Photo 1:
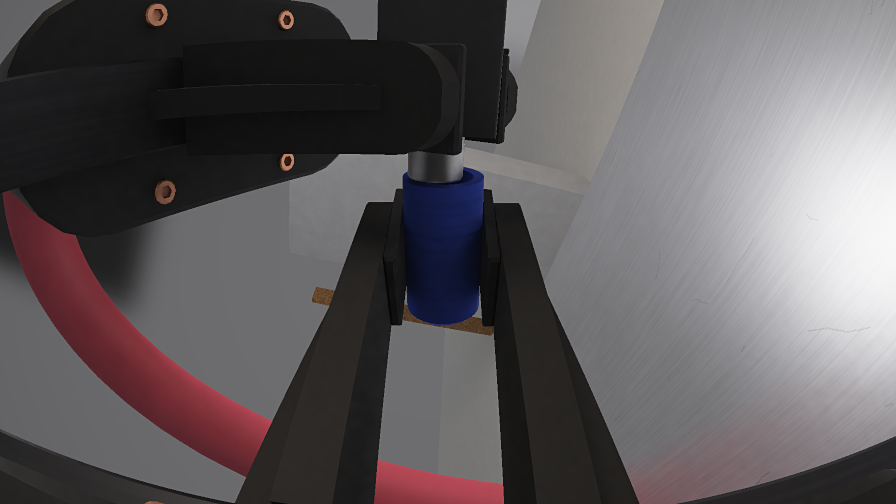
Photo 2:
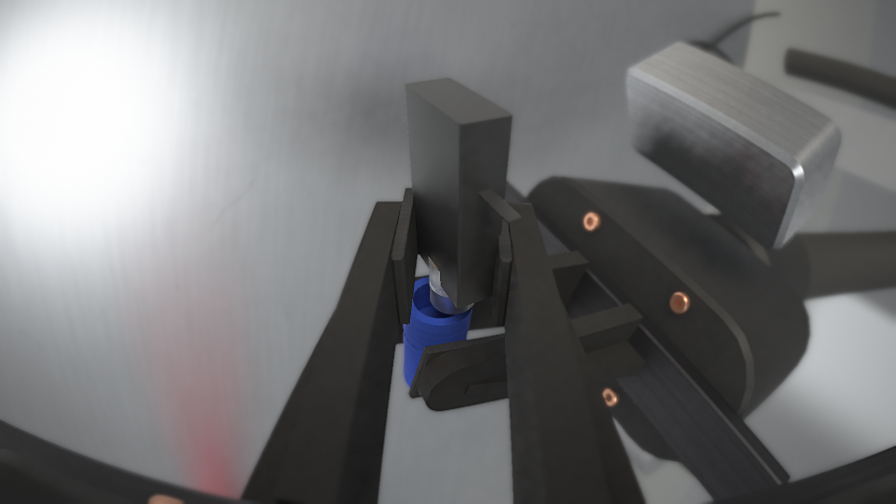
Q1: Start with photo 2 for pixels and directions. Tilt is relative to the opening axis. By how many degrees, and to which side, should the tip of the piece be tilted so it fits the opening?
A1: 5° to the left
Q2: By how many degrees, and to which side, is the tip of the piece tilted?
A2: 5° to the right
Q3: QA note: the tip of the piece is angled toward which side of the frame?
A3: Right
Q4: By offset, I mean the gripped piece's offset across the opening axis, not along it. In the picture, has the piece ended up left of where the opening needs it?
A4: No
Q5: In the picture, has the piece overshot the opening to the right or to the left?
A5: It has overshot to the right.
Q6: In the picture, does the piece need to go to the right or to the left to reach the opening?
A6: It needs to go to the left.
